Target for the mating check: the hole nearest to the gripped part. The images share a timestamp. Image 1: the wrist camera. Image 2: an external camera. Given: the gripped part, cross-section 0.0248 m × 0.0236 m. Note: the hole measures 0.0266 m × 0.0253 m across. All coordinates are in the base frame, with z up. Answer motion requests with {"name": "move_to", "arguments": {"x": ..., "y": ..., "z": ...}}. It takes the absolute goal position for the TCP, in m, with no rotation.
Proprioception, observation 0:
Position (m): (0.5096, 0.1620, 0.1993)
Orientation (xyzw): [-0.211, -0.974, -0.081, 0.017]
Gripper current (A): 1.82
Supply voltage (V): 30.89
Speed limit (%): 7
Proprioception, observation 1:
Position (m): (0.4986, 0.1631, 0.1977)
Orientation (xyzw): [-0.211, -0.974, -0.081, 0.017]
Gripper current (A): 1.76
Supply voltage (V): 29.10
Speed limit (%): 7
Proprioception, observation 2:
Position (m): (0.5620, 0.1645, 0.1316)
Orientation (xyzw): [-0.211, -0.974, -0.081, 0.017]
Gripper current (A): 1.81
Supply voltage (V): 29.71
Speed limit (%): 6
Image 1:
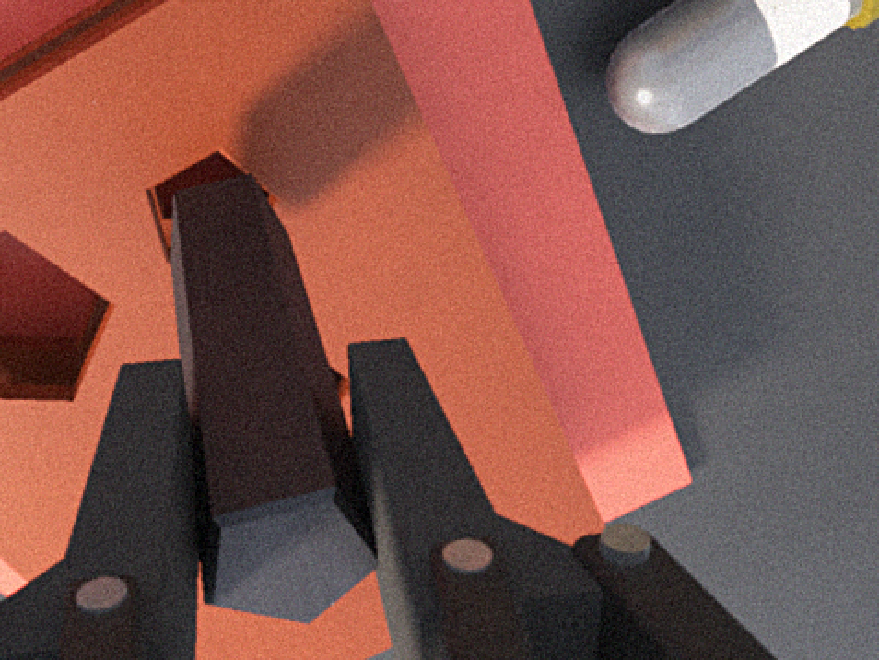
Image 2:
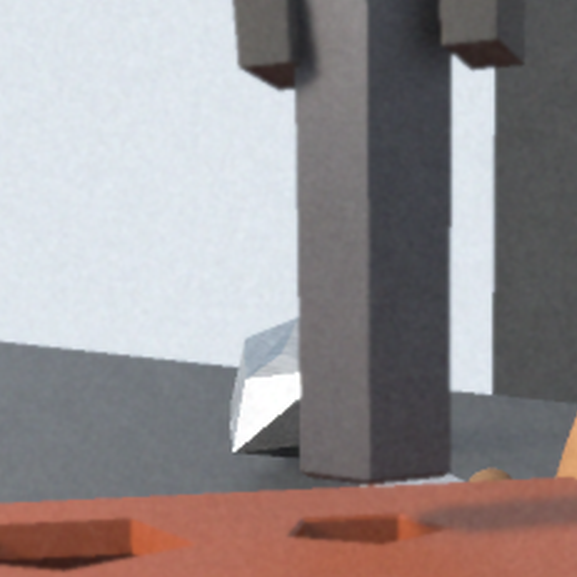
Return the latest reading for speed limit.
6%

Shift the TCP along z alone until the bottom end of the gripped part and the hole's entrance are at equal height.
{"name": "move_to", "arguments": {"x": 0.5620, "y": 0.1645, "z": 0.1226}}
